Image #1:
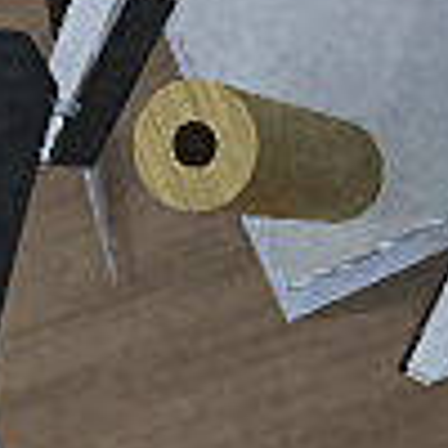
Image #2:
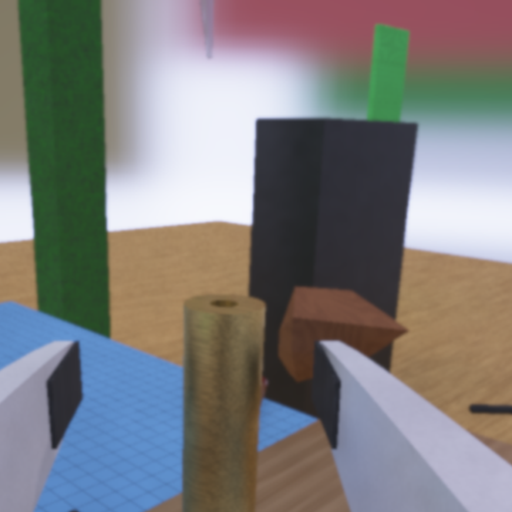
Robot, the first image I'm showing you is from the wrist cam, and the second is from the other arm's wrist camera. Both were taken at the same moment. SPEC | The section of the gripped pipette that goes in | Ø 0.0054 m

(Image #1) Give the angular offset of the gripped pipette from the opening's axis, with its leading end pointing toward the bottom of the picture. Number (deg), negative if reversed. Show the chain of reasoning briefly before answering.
Leading end at (75, 107)
10 mm back along its center line: (36, 107)
If it were straight, that would be at (33, 97)
The difference has a component of 9.3 px toward the bottom of the picture
At about 10.33 px/mm, that's 9.3 / 10.33 = 0.9 mm
Its tail end leans asin(0.9 / 10) = 5° that way, so its leading end points toward the top of the picture
=> -5
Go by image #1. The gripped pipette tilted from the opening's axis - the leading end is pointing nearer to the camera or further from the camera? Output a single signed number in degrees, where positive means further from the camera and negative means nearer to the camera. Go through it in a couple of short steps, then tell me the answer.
If it were straight, the gripped pipette would be seen about 25° from end-on
It's seen about 23° from end-on
Its tail end leans 25 - 23 = 2° nearer to the camera, so its leading end points further from the camera
=> 2
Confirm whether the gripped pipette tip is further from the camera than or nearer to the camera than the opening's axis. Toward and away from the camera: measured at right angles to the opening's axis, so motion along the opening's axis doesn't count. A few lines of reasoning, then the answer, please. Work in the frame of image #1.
Image #1: leading end at (75, 107), opening at (194, 144)
Image #2: leading end at (209, 58), opening at (224, 303)
Let g be the gap along the axis, d the offset away from image #1's camera, and s the offset downward in image #1
s ≈ -1.4 mm
In image #1 it looks 12.6 mm out along the axis: 0.36 g + 0.93 d + 0.01 s = 12.6
In image #2 it looks 44.7 mm out along the axis: 0.97 g + 0.08 d + 0.23 s = 44.7
Solving: g = 46.8 mm, d = -4.5 mm
=> nearer
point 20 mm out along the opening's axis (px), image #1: (133, 132)
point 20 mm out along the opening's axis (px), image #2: (227, 206)
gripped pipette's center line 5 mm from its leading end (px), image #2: (208, 28)
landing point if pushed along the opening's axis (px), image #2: (205, 306)
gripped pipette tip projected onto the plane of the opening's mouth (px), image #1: (229, 140)
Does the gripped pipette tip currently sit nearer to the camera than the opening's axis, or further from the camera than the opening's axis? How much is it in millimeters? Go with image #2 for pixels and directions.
2.8 mm nearer
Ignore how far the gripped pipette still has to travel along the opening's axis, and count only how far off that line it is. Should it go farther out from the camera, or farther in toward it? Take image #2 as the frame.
Farther out from the camera, 2.8 mm.
